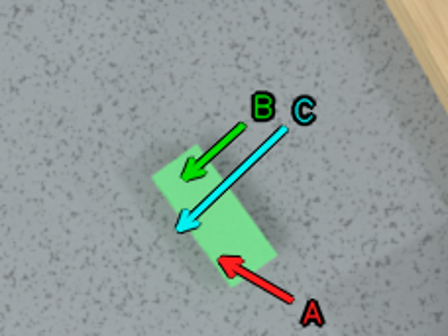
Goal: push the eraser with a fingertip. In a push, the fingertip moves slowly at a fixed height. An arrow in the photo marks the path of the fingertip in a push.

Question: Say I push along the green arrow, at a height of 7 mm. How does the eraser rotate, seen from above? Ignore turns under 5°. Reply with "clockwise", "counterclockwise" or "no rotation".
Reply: counterclockwise
